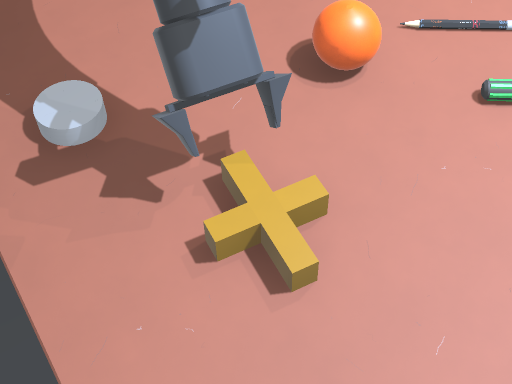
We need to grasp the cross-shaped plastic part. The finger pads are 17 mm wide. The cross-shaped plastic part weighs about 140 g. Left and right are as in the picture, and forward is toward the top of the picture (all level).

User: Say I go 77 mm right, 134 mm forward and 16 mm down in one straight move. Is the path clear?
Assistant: No
